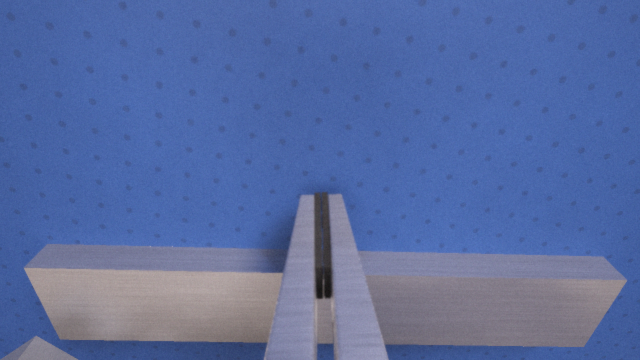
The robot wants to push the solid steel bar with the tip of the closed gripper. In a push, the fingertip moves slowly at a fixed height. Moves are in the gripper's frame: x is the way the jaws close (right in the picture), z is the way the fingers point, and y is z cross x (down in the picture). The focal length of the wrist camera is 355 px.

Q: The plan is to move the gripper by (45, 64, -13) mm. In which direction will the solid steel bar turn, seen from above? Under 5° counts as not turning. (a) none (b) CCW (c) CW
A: c

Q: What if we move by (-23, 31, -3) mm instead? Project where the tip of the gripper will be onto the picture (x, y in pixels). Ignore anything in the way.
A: (264, 271)

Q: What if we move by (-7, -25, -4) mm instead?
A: (295, 160)

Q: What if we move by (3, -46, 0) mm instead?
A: (328, 86)

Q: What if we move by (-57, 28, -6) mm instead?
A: (173, 275)

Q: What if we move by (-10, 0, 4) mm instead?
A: (294, 202)
